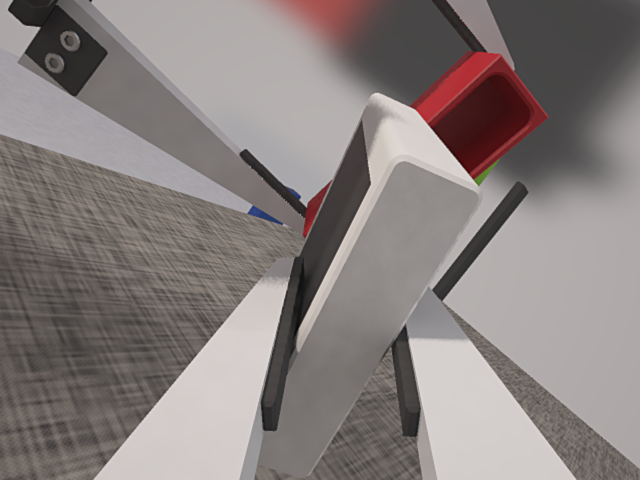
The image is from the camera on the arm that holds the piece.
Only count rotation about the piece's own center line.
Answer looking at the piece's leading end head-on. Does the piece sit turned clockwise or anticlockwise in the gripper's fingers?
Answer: anticlockwise
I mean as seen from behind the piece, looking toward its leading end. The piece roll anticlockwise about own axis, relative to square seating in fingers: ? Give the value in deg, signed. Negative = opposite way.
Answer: -23
